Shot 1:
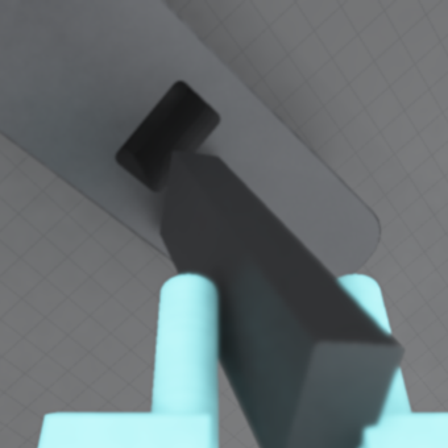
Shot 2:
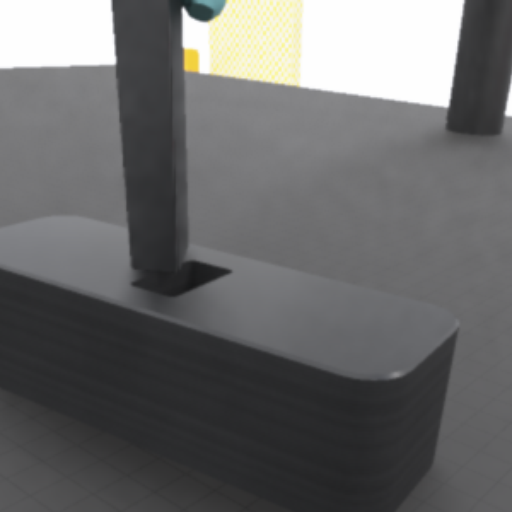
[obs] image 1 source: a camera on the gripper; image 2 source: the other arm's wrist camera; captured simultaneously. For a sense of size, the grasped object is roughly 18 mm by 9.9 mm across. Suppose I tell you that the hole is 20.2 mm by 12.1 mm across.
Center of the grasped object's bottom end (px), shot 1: [189, 196]
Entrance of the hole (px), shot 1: [168, 138]
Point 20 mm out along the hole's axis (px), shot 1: [191, 168]
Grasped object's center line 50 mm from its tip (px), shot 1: [262, 305]
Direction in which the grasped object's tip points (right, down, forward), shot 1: [-0.23, -0.45, 0.86]
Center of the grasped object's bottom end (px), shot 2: [161, 256]
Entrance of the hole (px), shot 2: [183, 277]
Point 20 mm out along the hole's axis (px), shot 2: [177, 174]
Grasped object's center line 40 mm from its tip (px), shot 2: [150, 41]
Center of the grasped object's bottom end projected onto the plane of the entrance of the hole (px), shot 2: [161, 259]
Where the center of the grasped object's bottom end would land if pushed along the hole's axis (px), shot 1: [188, 195]

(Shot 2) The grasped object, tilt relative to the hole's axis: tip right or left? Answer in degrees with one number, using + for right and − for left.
-1

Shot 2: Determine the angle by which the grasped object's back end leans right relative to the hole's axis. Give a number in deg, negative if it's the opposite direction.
1

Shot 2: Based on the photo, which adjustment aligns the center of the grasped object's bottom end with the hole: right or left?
Right

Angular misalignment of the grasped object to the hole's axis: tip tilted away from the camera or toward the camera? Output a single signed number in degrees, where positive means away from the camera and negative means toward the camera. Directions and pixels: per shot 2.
1

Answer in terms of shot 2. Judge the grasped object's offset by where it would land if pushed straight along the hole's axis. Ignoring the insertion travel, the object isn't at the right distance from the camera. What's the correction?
Bring it closer to the camera.

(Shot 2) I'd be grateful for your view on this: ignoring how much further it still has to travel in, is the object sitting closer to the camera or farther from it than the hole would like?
farther

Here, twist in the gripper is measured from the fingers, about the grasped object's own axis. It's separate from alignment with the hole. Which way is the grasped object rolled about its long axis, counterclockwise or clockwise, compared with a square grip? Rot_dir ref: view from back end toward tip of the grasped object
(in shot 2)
Clockwise

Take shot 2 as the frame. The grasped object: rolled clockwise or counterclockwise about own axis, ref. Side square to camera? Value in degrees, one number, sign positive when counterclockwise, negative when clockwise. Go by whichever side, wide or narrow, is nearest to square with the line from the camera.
-10

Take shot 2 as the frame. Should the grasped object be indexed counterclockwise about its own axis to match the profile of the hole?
No

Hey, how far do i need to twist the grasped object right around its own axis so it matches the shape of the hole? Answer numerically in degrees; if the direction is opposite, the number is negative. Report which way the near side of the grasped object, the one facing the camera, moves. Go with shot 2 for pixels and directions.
-32

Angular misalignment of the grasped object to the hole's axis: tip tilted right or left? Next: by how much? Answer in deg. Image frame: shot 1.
Right, 1°
